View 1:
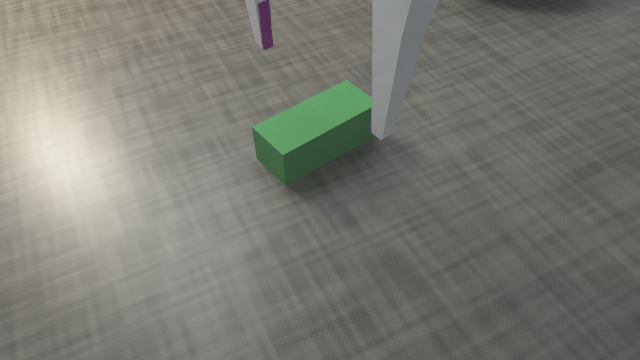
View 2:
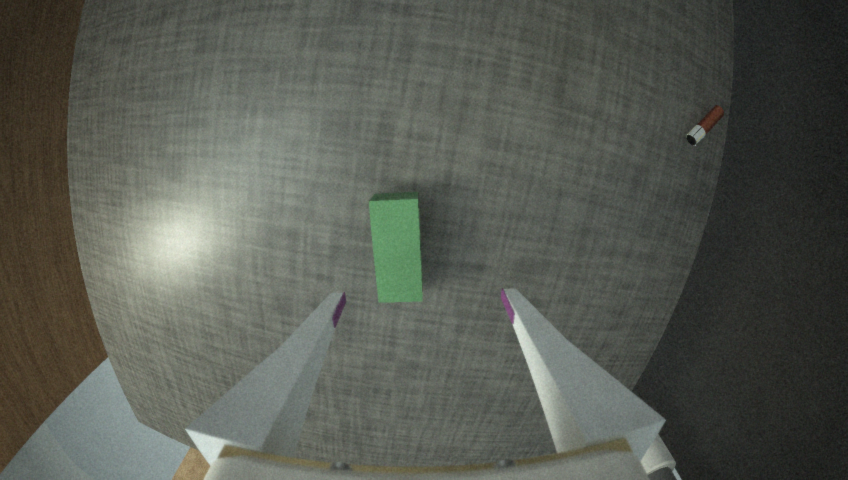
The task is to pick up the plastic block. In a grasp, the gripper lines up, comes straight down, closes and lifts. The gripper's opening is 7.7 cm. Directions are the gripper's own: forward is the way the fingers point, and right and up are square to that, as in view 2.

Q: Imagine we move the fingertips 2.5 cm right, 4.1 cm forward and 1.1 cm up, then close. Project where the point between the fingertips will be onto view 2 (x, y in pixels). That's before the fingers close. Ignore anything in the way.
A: (464, 244)

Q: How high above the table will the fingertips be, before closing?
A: 1.1 cm

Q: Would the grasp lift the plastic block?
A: No.
